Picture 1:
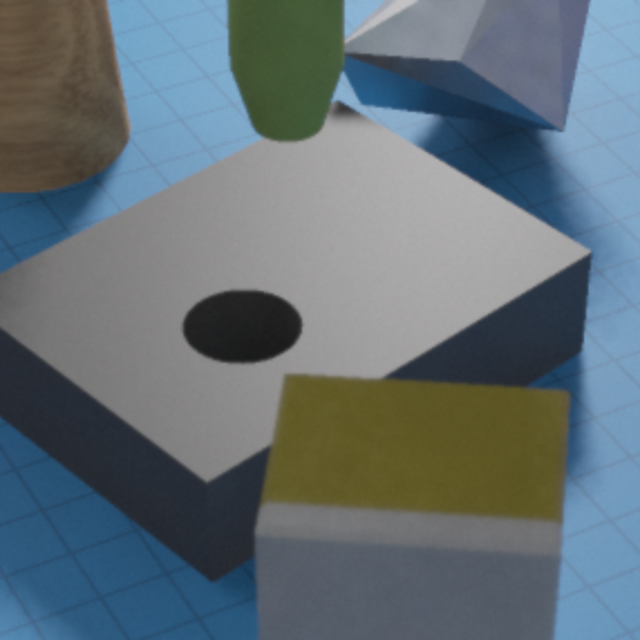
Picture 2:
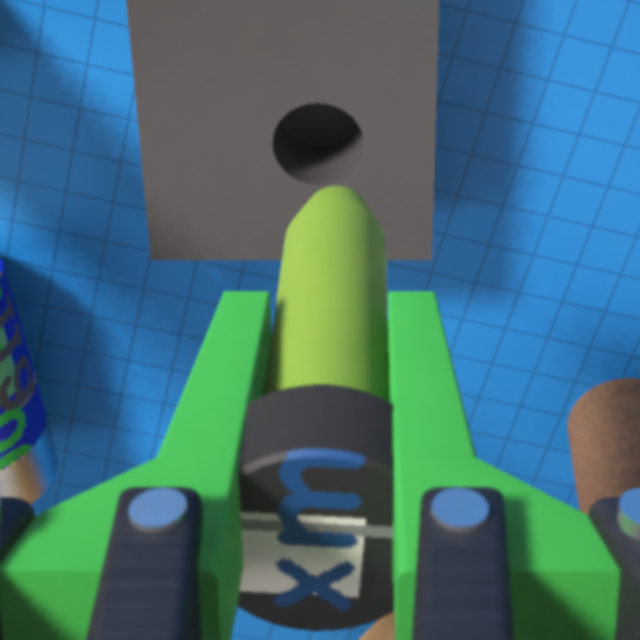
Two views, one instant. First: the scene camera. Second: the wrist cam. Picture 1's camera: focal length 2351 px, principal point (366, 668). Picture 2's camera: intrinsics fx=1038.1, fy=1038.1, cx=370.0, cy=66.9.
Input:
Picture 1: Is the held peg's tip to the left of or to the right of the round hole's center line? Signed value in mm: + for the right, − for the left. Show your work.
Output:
Tip at (287, 121), round hole at (242, 326)
Gap along the axis ≈ 32.0 mm
Pushed straight in, it lands at (292, 324)
Its miss has a component of 49.5 px to the right
Scale that way ≈ 7.41 px/mm
Offset = 49.5 / 7.41 = 6.7 mm
Final answer: 6.7
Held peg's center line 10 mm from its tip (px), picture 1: (286, 51)
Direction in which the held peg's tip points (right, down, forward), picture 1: [-0.01, 0.69, 0.72]
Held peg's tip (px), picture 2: (337, 213)
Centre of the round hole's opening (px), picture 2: (318, 144)
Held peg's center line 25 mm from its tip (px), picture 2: (331, 317)
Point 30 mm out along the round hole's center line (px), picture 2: (309, 235)
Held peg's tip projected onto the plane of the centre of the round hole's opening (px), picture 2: (342, 118)
